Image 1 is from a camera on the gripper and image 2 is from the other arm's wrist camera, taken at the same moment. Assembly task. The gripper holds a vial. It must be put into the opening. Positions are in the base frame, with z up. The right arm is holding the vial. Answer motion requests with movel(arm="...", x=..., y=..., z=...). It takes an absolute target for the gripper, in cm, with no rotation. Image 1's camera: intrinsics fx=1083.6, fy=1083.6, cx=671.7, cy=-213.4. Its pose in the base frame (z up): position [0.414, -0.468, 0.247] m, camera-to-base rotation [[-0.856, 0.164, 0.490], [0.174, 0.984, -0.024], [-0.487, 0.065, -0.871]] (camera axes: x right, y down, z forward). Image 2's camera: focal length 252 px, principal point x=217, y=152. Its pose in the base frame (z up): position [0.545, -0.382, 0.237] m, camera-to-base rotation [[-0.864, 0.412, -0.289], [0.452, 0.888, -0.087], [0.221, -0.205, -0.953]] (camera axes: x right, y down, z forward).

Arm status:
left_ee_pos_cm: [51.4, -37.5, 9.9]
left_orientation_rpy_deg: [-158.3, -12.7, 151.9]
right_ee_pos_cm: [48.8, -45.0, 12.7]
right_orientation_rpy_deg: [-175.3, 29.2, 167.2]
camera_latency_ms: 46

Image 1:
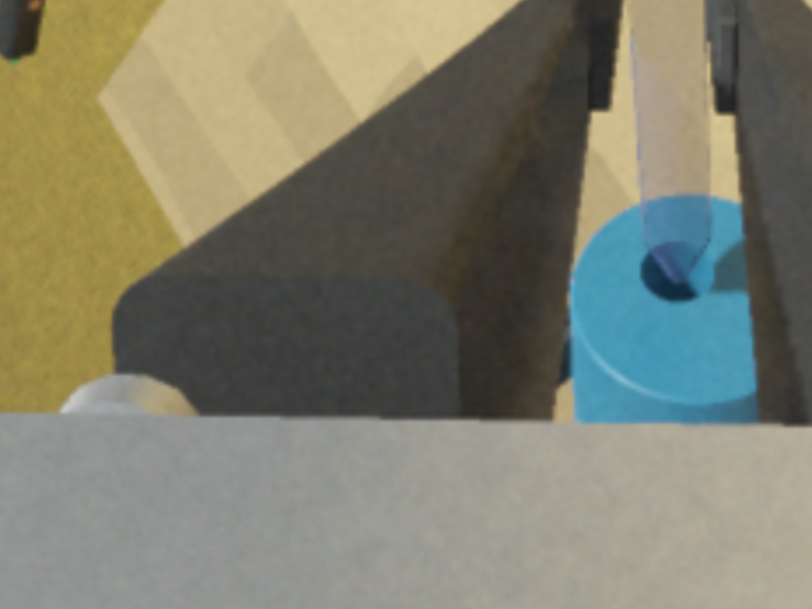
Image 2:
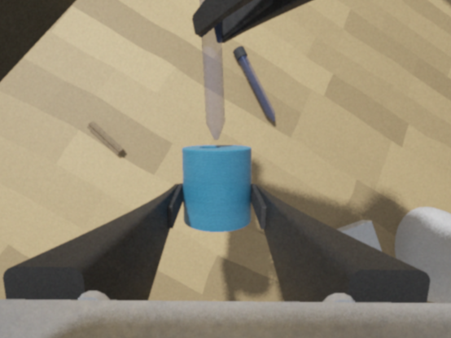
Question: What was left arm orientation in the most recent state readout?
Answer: [-158.3, -12.7, 151.9]

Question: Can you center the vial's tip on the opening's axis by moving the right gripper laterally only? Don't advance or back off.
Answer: movel(arm="right", x=49.0, y=-45.2, z=12.3)

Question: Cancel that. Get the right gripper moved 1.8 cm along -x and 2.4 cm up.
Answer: movel(arm="right", x=47.0, y=-45.0, z=15.1)
